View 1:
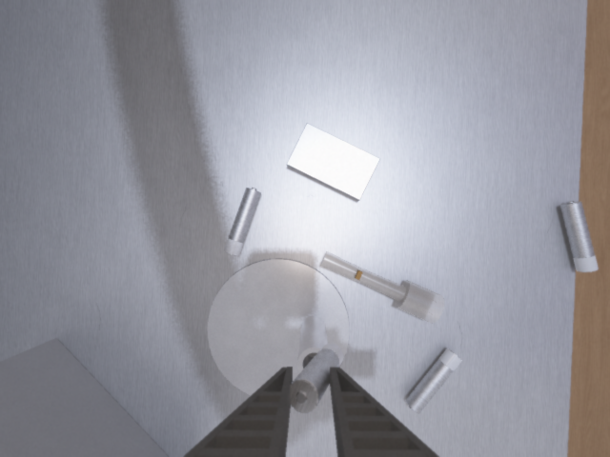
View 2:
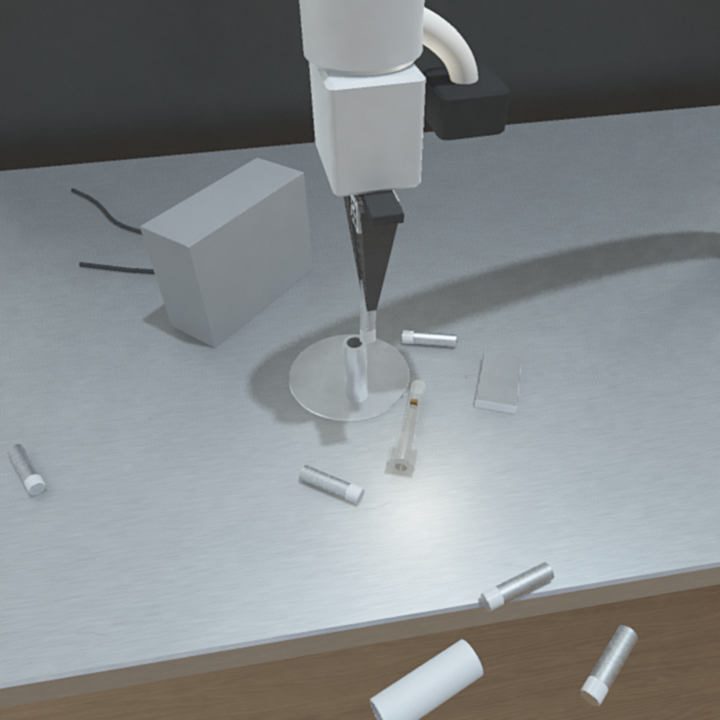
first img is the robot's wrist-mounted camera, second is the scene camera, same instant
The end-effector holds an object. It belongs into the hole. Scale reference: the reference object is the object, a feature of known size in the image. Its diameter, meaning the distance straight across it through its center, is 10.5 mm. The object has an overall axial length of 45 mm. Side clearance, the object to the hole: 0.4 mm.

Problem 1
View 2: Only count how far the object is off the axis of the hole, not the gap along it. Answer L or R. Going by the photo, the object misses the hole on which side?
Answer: R
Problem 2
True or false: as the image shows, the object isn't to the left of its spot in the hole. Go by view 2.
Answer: True
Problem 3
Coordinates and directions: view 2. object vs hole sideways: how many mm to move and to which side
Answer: 9.0 mm, left
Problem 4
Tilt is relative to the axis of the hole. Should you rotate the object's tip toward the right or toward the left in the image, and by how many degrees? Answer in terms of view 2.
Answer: Toward the right, 3°
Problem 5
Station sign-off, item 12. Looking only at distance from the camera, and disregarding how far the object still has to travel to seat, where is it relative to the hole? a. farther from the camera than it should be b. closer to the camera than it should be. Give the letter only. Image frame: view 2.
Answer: b
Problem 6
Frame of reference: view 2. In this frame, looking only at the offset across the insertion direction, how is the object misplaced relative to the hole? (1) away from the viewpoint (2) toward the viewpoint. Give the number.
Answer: 2
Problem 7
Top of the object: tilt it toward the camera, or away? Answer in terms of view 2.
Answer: Toward
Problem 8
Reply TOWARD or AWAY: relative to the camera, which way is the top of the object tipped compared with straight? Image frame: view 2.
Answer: AWAY
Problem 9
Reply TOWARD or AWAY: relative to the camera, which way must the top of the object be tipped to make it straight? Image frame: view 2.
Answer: TOWARD
